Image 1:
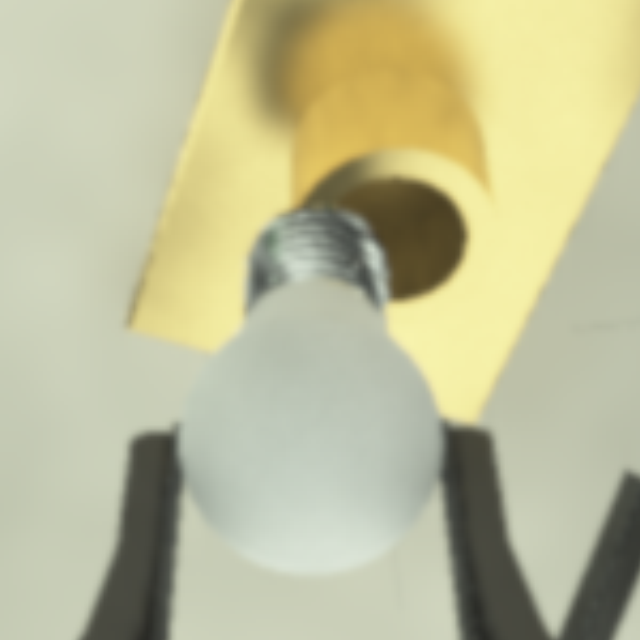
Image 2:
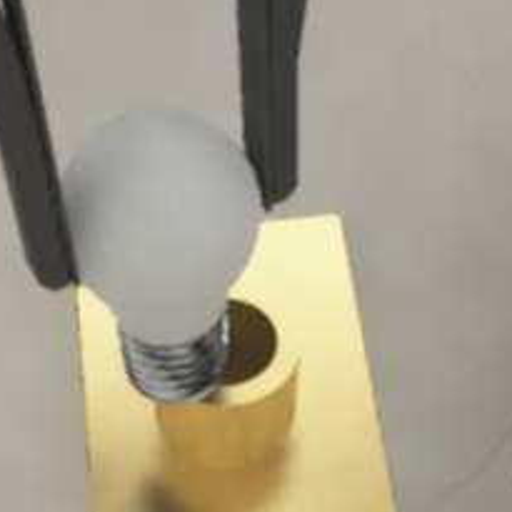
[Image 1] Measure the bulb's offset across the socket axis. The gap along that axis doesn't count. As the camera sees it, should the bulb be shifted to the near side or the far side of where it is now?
the near side

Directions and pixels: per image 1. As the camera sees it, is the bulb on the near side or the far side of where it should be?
the far side

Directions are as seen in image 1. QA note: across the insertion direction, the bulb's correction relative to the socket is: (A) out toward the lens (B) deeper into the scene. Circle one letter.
A

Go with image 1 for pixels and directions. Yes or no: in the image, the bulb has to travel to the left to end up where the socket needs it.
No

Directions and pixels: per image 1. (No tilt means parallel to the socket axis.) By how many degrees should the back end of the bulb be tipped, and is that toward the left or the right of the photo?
2°, toward the right.
